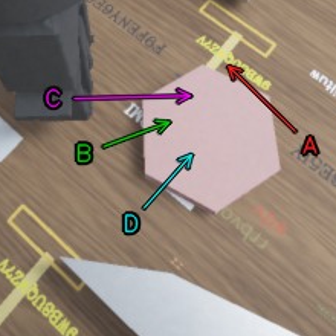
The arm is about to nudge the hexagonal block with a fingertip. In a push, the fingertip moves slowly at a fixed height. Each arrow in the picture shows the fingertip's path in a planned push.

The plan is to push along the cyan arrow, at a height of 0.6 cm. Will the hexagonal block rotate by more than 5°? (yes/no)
no
